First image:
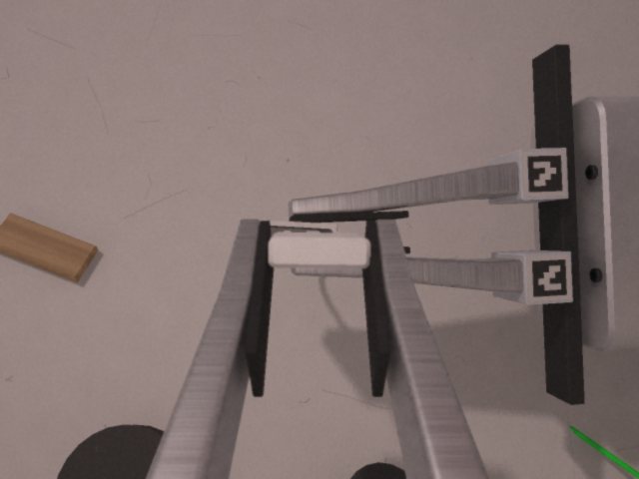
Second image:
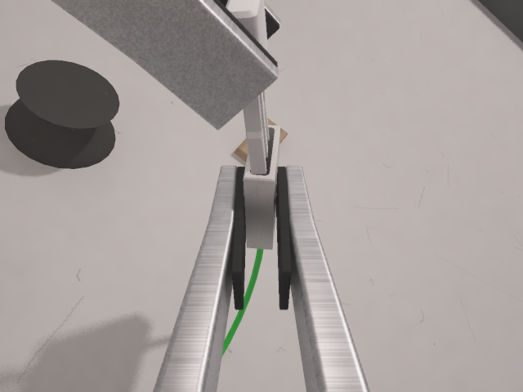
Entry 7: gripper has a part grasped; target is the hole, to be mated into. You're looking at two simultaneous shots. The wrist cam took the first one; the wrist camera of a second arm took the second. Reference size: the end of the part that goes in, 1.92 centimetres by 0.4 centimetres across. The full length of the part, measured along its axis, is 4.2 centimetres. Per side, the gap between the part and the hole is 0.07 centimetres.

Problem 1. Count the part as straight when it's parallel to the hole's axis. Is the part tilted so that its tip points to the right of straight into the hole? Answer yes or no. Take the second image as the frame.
yes

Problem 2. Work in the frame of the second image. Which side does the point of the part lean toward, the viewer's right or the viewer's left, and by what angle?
The viewer's right, 5°

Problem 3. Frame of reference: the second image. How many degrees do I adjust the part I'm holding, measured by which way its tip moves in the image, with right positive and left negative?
-5°

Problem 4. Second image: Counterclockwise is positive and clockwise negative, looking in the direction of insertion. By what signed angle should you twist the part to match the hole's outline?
-3°

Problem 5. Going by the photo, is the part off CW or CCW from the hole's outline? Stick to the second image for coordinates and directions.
It's off 3° CCW.

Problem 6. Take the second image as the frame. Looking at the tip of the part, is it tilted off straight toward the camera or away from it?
Toward

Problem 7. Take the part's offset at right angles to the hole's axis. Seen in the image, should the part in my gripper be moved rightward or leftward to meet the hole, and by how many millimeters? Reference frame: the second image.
Rightward, 0.7 mm

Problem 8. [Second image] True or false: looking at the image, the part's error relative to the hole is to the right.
False

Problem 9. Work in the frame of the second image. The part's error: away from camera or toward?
Toward the camera.

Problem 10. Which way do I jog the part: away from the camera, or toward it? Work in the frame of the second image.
away

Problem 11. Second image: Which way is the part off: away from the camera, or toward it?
toward
